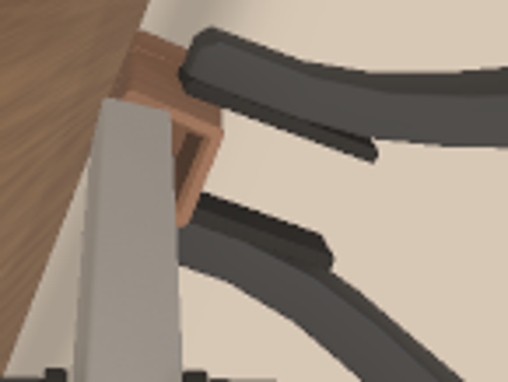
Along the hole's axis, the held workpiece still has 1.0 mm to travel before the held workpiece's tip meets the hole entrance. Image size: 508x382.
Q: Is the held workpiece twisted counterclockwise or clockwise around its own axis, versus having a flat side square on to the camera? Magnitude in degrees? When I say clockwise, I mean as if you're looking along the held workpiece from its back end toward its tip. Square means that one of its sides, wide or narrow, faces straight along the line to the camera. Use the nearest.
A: Clockwise, 12 degrees
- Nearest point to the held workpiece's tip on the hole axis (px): (156,161)
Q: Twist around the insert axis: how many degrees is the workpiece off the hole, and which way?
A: 9°, counterclockwise
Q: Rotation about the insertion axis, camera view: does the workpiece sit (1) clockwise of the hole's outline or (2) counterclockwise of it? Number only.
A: 2
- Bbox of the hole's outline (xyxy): [109, 111, 203, 206]
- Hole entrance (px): (156,158)
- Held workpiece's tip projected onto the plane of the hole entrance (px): (130,134)
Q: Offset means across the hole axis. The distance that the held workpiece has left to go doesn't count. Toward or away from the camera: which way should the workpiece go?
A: Away from the camera
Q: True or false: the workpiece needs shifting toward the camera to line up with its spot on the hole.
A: False
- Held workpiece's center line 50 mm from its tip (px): (125,359)
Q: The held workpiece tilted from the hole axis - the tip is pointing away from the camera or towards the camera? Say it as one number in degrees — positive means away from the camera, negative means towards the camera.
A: -7
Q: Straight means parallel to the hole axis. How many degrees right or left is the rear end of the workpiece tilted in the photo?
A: 3° right.
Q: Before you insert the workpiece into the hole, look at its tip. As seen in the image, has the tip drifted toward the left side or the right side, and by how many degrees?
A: The left side, 3 degrees
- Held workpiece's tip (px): (129,136)
